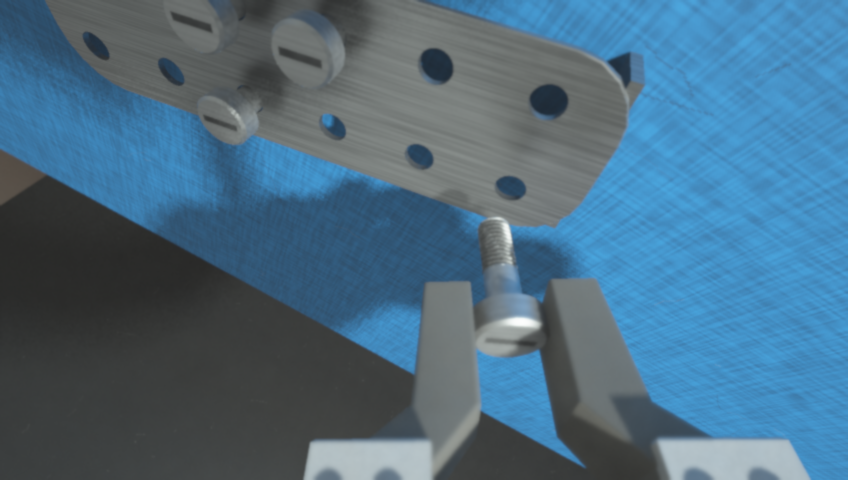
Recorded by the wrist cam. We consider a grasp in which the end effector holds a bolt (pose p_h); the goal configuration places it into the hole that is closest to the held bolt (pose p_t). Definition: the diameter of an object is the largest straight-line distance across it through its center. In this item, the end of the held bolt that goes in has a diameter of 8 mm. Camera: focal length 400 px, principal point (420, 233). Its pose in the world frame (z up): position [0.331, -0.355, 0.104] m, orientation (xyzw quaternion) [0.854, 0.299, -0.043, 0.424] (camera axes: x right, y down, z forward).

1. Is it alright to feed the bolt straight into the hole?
Not yet. Swing the bolt's back end 18.5° left, pivoting on its tip. Shift the bolt 1.3 mm right and 1.1 mm away from the camera. Then slide it straight in.
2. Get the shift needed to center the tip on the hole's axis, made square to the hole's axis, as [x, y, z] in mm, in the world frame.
[1.6, -0.4, 0.0]
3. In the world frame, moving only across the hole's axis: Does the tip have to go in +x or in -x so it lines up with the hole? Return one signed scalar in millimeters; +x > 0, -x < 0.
1.6
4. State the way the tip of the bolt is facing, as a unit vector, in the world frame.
[-0.28, -0.16, -0.95]
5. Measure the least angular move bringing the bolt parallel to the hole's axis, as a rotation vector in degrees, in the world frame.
[9, -16, 0]
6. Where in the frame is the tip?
(493, 227)
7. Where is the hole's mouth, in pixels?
(510, 188)
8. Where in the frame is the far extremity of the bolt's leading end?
(490, 237)
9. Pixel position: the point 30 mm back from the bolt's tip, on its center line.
(510, 338)
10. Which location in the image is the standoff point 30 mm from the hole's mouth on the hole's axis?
(486, 270)
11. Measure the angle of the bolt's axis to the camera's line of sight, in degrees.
47.7°
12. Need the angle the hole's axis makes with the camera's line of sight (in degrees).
40.1°
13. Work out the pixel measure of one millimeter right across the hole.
3.7
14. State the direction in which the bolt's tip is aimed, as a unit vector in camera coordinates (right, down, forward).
[0.01, -0.74, 0.67]
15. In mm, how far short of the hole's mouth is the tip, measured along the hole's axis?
17.2 mm
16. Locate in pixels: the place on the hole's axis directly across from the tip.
(497, 231)
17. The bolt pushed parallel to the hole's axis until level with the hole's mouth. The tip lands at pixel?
(506, 184)
